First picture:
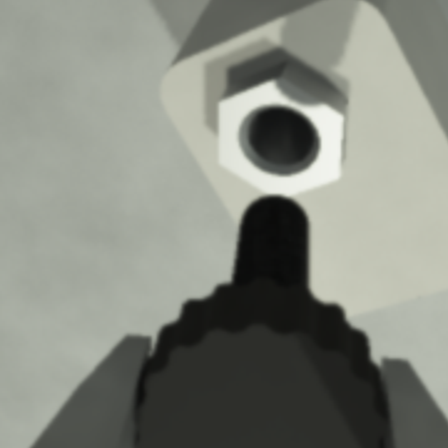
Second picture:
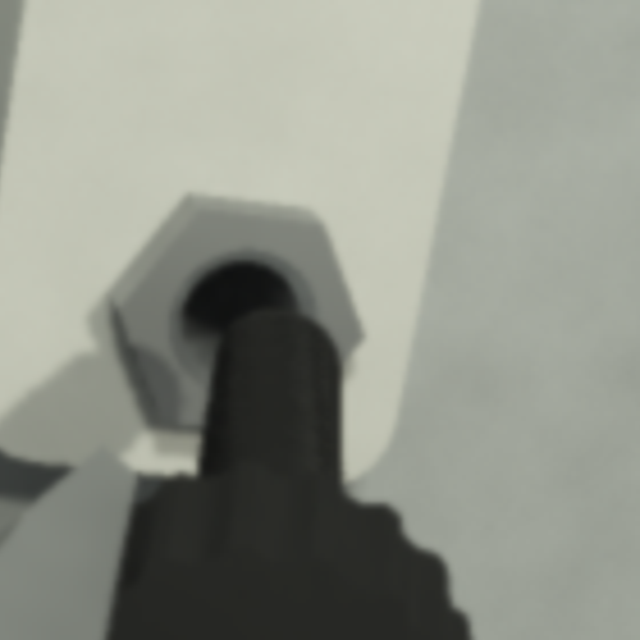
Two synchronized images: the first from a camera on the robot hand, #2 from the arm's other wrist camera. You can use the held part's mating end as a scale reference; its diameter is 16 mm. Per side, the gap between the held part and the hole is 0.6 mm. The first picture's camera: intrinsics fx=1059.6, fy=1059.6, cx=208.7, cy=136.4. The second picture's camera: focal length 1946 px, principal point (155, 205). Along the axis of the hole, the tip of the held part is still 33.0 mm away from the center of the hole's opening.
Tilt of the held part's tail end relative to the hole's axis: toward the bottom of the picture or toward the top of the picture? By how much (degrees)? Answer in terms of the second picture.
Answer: 4.5 deg down
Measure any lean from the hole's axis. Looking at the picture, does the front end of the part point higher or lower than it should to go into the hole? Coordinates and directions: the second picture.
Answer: higher
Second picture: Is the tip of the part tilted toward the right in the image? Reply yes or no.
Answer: yes
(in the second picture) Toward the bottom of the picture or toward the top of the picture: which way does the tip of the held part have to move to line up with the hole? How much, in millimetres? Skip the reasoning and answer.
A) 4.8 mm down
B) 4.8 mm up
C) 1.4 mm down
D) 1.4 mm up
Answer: A
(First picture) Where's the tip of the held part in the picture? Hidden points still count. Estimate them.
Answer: (275, 225)
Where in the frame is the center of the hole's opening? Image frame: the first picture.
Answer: (279, 140)
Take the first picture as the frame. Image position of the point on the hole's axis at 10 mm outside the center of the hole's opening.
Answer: (271, 161)
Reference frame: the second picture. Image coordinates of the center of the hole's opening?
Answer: (243, 323)
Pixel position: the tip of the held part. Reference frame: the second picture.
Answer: (277, 365)
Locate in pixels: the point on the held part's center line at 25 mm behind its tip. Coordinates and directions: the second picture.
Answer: (271, 454)
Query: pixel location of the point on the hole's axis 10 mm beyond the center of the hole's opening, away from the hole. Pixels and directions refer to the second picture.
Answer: (259, 345)
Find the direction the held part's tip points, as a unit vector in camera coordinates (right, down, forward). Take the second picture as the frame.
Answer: [0.09, -0.31, 0.95]
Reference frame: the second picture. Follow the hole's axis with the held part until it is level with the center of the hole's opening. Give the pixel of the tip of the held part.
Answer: (222, 291)
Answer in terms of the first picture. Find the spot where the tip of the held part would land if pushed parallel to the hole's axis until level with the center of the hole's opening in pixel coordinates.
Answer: (299, 149)
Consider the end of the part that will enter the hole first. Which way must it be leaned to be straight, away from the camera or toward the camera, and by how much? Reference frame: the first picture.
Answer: Toward the camera, 14.7°
